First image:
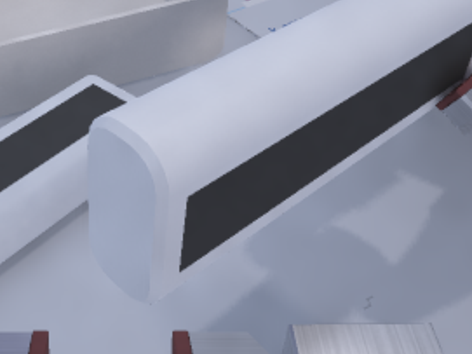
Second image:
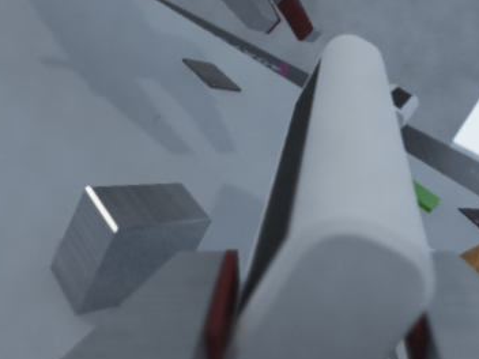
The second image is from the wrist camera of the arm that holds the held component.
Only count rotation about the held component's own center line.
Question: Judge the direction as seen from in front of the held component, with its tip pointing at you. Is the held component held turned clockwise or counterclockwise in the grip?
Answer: counterclockwise
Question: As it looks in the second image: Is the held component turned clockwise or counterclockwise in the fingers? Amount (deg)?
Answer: 28 degrees clockwise
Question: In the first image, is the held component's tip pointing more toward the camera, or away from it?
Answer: toward
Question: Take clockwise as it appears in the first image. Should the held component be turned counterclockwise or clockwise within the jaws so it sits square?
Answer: clockwise
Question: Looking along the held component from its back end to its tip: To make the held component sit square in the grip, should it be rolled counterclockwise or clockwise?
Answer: counterclockwise
